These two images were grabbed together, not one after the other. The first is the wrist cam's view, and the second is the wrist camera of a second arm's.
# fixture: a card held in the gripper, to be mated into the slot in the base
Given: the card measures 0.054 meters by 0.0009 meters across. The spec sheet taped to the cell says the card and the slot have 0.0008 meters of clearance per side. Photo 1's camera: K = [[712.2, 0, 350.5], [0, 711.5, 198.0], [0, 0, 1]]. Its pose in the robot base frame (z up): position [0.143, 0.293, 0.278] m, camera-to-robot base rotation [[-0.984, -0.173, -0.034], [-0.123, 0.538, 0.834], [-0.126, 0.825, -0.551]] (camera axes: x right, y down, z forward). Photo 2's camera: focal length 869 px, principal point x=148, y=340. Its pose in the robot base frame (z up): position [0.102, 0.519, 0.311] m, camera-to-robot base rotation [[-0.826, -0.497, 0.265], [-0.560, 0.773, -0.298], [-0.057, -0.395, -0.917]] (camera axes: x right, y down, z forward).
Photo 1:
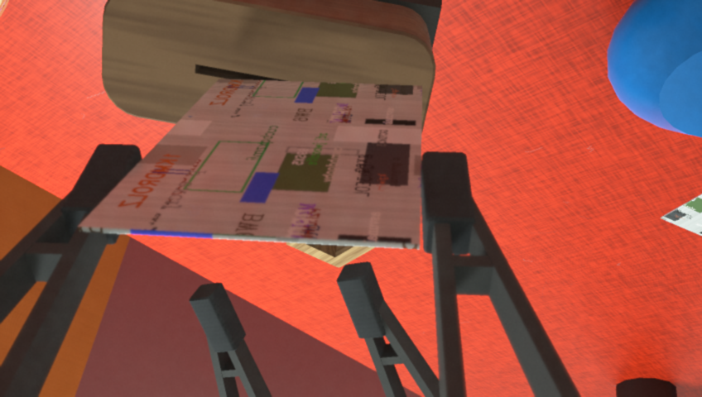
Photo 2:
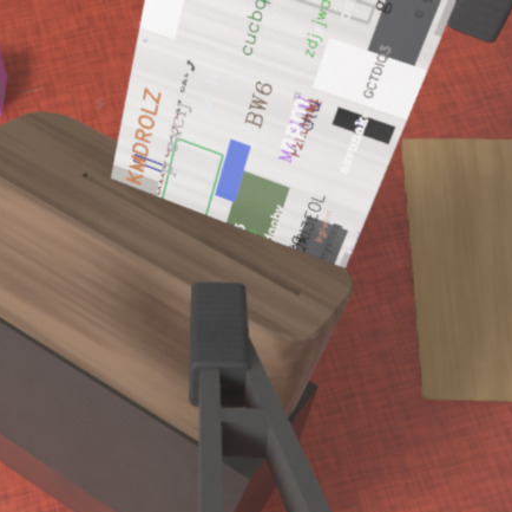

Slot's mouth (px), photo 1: x=296, y=87
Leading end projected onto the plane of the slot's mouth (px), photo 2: x=219, y=238
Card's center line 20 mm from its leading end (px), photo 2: x=250, y=136
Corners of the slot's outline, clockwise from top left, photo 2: x=81, y=175, x=87, y=171, x=303, y=290, x=298, y=296
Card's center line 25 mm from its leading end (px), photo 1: x=305, y=113
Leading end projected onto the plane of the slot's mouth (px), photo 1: x=321, y=78
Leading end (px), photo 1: x=319, y=83
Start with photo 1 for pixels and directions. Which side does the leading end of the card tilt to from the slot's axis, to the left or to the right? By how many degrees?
3° right
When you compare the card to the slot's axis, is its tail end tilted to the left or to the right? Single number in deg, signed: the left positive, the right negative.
3
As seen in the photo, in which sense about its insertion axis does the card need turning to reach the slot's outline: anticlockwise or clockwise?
clockwise
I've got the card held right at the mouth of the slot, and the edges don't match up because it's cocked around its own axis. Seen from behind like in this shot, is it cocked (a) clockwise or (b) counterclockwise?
b
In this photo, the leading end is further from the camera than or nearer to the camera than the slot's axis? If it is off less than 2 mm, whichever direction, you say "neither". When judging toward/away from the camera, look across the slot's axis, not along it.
Nearer
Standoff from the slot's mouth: 4 mm
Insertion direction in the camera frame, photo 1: [0.05, -0.44, 0.90]
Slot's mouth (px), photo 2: x=188, y=231
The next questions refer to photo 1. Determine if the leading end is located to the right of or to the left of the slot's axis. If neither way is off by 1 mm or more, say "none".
Right
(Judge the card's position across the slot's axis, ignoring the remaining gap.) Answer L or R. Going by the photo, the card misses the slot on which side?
R
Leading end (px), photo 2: x=225, y=221
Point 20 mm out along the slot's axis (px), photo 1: x=287, y=111
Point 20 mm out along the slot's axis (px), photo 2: x=214, y=150
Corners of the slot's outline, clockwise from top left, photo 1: x=195, y=64, x=398, y=100, x=396, y=109, x=194, y=73
